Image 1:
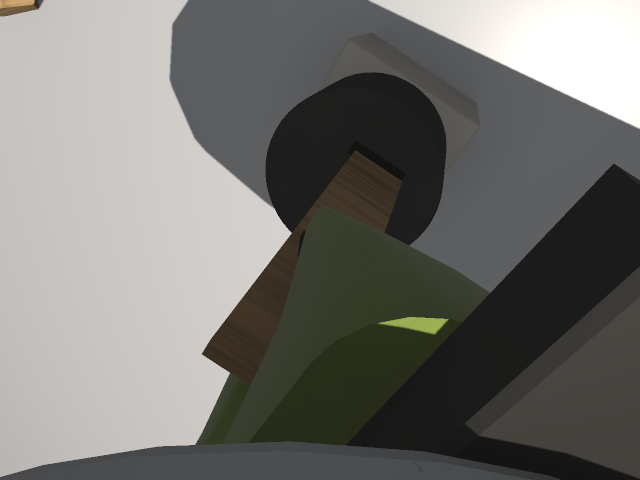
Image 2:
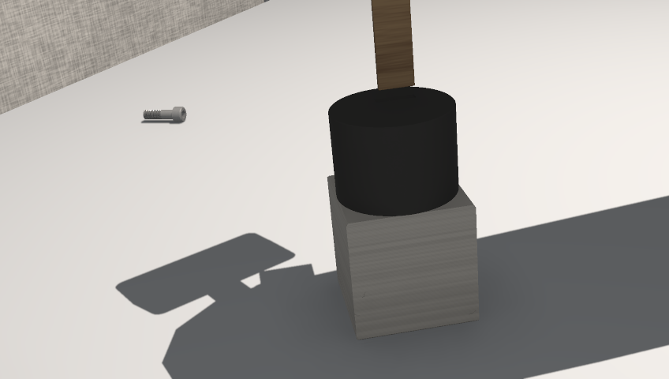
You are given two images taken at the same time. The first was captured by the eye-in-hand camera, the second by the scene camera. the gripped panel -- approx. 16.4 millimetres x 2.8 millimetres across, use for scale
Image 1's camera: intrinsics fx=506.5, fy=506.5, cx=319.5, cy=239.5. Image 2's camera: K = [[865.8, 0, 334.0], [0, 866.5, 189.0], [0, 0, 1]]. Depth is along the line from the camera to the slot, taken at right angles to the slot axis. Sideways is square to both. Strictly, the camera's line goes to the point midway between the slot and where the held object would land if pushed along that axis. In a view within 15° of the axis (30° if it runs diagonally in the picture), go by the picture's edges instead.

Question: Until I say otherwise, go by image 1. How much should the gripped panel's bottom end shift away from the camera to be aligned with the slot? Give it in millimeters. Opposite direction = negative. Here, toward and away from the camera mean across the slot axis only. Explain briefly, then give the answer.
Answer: Image 1: tip at (376, 169), slot at (376, 163)
Image 2: tip at (396, 87), slot at (395, 98)
Let g be the gap along the axis, d the offset away from image 1's camera, and s the offset to the right in image 1
s ≈ 0.8 mm
In image 1 it looks 1.7 mm out along the axis: 0.3 g + 0.95 d - 0.01 s = 1.7
In image 2 it looks 4.9 mm out along the axis: 0.95 g - 0.3 d + 0.09 s = 4.9
Solving: g = 5.1 mm, d = 0.2 mm
=> -0.2

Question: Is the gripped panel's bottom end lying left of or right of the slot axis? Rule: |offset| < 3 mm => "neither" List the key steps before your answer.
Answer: Tip at (376, 169), slot at (376, 163)
Gap along the axis ≈ 5.1 mm
Pushed straight in, it lands at (378, 164)
Its miss has a component of 2.7 px right
Scale that way ≈ 3.32 px/mm
Offset = 2.7 / 3.32 = 0.8 mm
=> neither
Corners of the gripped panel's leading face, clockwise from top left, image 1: (355, 150), (402, 181), (396, 188), (350, 157)
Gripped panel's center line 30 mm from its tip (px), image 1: (357, 204)
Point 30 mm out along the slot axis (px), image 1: (358, 195)
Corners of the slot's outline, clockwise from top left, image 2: (374, 99), (413, 94), (416, 97), (376, 102)
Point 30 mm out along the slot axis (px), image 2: (390, 32)
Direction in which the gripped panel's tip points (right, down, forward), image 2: [0.09, 0.91, 0.40]
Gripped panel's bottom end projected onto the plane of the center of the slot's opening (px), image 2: (396, 98)

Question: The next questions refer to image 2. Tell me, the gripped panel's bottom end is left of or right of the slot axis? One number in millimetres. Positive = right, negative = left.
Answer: 0.8

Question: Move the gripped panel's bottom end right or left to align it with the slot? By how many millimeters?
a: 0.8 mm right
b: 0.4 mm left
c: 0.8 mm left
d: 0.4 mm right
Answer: c
